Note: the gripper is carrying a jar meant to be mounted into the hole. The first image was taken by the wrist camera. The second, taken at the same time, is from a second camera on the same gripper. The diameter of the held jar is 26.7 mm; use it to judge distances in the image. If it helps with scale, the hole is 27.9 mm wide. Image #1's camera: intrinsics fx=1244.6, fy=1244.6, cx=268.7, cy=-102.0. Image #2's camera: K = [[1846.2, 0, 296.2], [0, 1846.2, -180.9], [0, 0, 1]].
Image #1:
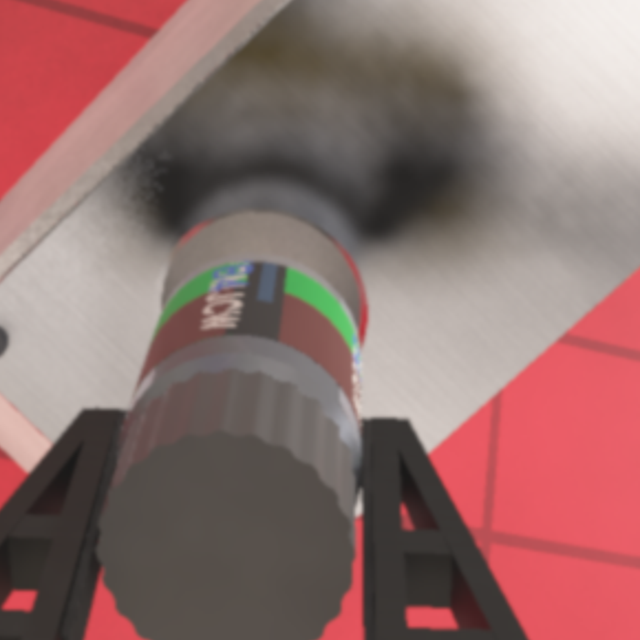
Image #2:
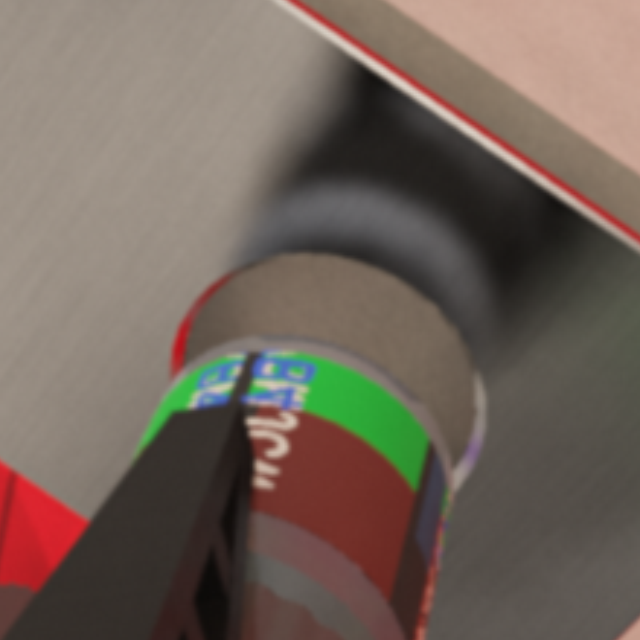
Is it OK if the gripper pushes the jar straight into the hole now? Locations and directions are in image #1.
Yes. It's lined up and straight, so guide it straight in.
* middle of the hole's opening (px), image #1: (260, 311)
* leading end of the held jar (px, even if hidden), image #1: (257, 344)
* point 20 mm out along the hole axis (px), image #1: (248, 386)
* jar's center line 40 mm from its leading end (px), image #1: (227, 538)
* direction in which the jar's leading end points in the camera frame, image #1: [0.07, -0.13, 0.99]
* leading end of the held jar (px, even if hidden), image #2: (305, 453)
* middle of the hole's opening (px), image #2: (325, 395)
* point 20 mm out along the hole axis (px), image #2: (275, 541)
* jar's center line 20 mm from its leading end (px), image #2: (250, 614)
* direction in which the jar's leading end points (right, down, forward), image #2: [0.22, -0.31, 0.93]
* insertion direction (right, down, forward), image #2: [0.22, -0.31, 0.93]
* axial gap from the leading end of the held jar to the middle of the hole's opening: 9.0 mm
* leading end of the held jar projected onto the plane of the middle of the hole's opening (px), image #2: (326, 392)
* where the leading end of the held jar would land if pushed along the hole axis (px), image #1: (262, 312)

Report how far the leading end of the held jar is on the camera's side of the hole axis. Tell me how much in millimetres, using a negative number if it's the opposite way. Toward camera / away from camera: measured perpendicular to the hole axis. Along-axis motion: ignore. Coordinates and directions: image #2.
0.4

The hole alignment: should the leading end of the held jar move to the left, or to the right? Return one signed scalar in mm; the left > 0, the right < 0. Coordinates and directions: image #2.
0.0
